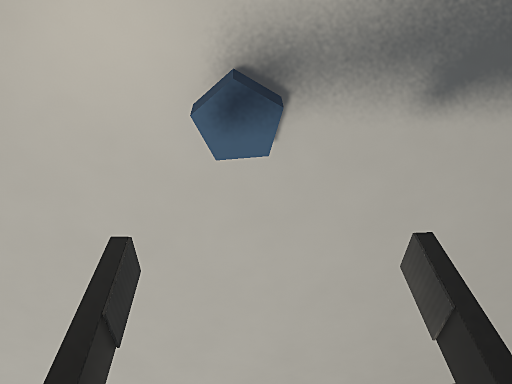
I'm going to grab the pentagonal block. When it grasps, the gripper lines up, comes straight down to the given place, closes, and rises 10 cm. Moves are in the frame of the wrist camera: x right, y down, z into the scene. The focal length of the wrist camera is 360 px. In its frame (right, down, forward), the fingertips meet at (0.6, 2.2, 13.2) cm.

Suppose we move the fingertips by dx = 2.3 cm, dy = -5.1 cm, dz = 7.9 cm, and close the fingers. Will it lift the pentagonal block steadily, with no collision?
No.

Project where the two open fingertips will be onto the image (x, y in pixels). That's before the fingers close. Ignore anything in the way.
(222, 143) and (389, 142)

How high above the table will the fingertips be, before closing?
0.8 cm

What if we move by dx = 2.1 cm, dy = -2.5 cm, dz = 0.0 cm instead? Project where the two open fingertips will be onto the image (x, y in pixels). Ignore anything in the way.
(193, 186) and (461, 184)

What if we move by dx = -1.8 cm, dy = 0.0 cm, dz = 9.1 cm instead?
(156, 228) and (316, 226)

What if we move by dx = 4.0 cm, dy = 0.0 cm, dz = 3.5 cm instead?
(248, 241) and (459, 237)
